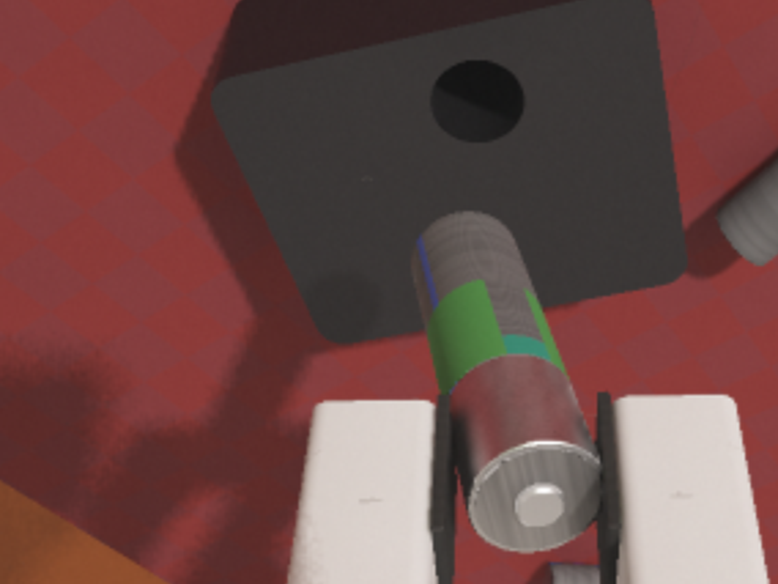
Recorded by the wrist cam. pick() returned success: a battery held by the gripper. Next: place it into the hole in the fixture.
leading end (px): [464, 259]
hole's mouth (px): [477, 102]
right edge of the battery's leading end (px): [517, 255]
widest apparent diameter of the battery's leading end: 107 px
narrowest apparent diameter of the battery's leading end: 94 px
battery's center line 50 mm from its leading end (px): [538, 501]
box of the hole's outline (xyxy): [430, 60, 524, 142]
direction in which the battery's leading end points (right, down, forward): [-0.19, -0.59, 0.78]
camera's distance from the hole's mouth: 18.7 cm
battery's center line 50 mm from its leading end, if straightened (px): [467, 570]
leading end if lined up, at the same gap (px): [481, 266]
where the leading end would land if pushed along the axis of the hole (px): [462, 96]
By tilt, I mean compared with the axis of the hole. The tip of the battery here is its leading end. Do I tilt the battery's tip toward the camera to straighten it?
Yes.
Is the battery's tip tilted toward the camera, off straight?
No.
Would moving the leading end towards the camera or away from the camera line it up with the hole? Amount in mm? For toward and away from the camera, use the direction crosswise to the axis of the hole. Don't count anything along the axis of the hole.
away, 1.2 mm
